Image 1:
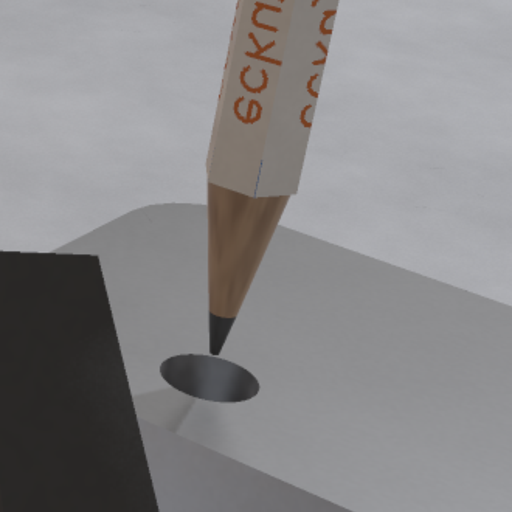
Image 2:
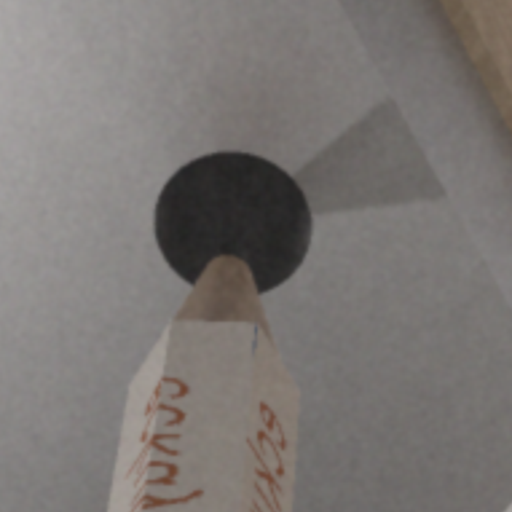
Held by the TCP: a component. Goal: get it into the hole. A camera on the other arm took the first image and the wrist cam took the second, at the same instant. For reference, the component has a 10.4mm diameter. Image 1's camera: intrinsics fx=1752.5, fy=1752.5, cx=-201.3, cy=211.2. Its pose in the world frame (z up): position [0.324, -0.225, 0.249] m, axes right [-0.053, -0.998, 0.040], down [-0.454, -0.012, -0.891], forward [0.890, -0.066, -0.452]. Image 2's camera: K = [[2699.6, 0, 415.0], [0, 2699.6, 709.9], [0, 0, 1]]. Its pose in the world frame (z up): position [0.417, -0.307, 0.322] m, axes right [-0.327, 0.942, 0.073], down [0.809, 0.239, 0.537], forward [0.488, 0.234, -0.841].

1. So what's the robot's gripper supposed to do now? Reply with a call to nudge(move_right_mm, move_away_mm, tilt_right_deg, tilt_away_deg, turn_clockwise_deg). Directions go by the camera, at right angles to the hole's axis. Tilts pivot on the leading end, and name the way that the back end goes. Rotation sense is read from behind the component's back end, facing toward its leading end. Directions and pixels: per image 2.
nudge(-0.1, 0.1, 0, 0, 0)
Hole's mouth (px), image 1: (209, 377)
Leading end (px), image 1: (214, 353)
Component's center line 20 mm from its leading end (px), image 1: (249, 185)
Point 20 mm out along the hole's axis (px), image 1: (244, 211)
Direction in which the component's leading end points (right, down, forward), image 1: [-0.09, 0.91, 0.40]
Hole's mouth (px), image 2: (233, 225)
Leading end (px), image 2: (231, 243)
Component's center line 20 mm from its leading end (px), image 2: (215, 382)
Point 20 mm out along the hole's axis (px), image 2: (216, 360)
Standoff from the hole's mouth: 0.003 m
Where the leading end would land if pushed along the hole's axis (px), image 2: (234, 224)
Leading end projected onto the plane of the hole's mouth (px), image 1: (209, 378)
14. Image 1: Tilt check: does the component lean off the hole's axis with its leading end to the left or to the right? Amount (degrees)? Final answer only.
0°
